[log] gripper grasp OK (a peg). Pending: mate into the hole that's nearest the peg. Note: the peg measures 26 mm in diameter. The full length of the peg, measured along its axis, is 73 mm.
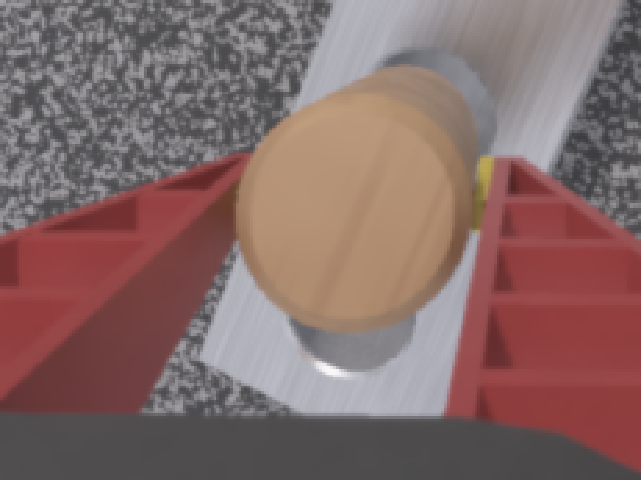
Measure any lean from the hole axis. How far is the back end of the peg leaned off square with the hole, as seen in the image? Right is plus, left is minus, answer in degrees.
15°

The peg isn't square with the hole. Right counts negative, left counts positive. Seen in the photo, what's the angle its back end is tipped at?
-15°

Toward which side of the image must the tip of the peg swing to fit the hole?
Right

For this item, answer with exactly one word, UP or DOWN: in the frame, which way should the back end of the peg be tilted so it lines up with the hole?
DOWN
